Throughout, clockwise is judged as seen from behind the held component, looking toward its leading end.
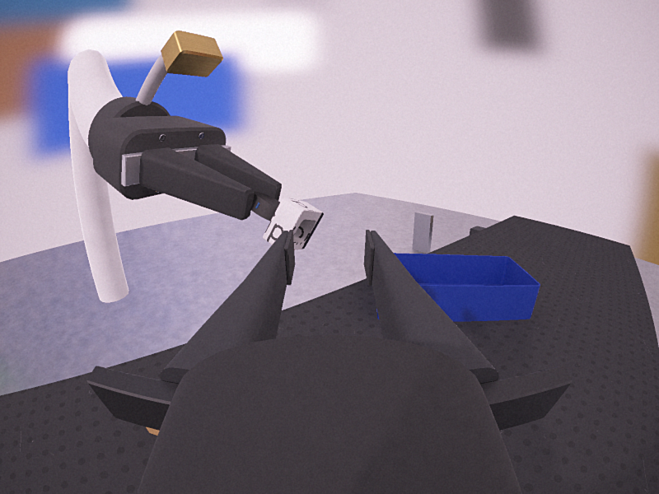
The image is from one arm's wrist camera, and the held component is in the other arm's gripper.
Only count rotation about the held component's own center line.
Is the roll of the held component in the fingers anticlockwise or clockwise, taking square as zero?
Anticlockwise
